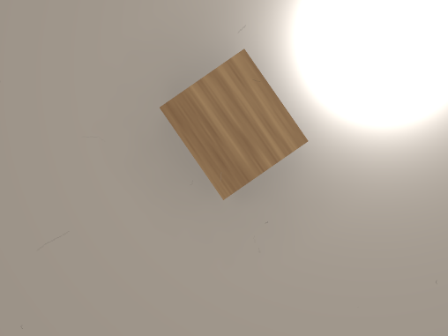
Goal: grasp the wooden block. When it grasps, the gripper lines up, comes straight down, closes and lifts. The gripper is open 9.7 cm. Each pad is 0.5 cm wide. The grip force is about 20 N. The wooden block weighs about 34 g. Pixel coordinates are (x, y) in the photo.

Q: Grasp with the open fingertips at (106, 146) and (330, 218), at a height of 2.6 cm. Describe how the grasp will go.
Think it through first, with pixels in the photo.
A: Way in: clear.
The fingers overlap it by 0.3 cm from their tips.
They meet a corner or a slope.
That's too steep for friction to hold.
Answer: It slips out as the fingers close.
